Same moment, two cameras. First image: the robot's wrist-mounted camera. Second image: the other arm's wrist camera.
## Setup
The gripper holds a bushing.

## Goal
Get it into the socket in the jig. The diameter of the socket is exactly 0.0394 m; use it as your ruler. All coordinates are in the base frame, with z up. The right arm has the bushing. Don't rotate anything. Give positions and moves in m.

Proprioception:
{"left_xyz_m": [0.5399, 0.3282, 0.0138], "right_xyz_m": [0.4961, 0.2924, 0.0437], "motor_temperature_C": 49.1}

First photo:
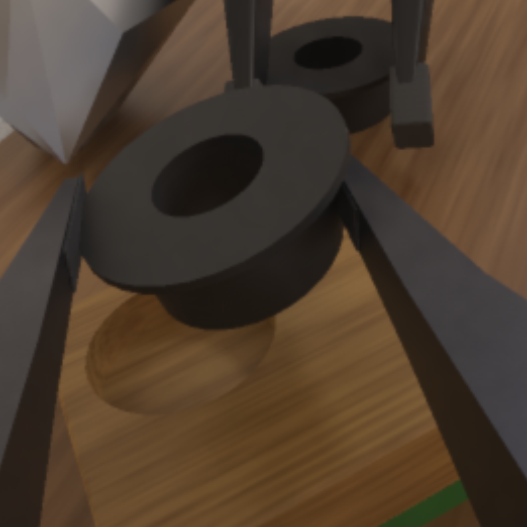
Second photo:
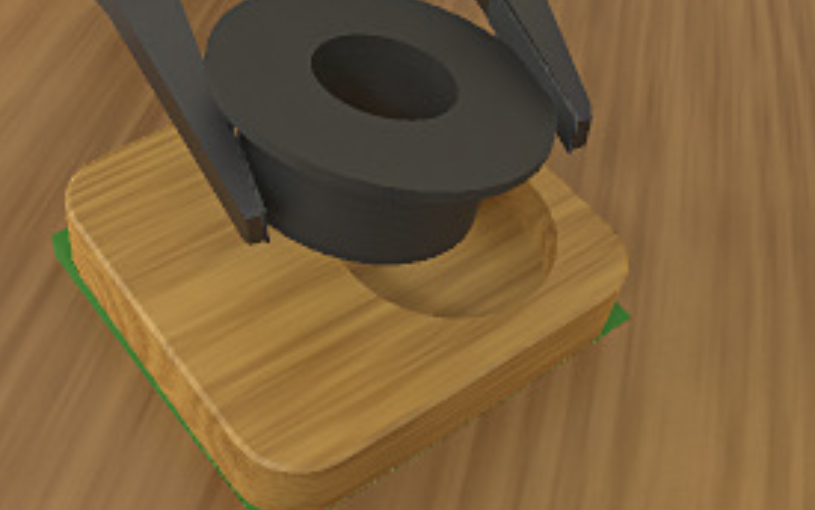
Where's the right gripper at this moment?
[0.4961, 0.2924, 0.0437]
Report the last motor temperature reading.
49.1 C
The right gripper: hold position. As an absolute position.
[0.4961, 0.2924, 0.0437]
